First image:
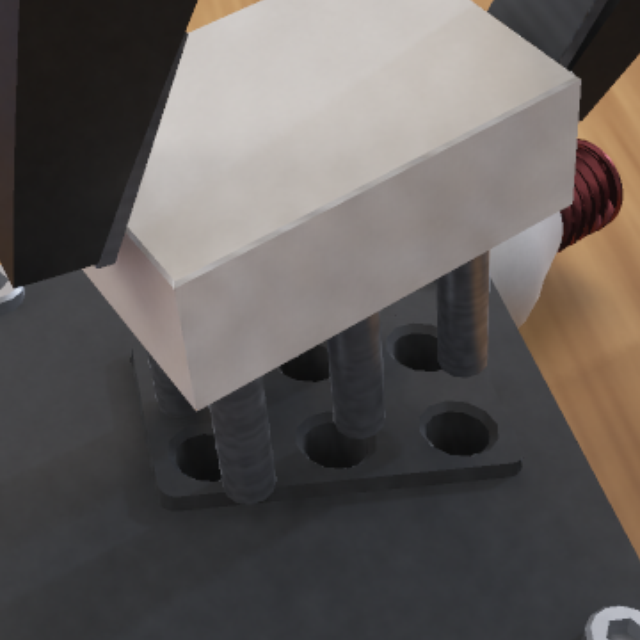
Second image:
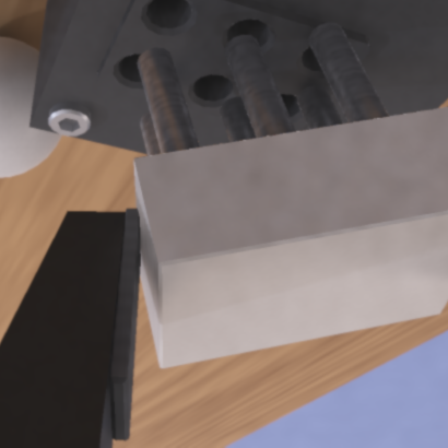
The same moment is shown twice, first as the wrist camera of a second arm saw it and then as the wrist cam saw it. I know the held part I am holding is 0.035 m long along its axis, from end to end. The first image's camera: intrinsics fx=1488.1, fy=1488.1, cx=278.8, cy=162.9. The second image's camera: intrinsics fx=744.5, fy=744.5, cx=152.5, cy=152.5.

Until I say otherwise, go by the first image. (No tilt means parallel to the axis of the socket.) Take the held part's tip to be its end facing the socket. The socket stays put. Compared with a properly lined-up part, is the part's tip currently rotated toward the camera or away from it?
The tip is rotated 10° away from the camera.
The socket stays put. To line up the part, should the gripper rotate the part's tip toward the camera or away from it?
Rotate the tip 10° toward the camera.
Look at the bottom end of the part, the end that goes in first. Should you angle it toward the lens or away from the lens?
toward
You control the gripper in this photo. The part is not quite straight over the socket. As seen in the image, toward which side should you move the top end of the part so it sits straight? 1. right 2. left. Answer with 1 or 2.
1
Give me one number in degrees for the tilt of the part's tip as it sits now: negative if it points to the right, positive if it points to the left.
-8°
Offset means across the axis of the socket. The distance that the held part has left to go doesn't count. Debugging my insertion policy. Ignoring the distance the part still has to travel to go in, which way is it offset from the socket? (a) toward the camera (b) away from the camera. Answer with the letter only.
a
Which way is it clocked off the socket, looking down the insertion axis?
Counterclockwise
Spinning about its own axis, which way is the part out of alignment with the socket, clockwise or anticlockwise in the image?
It's out anticlockwise.
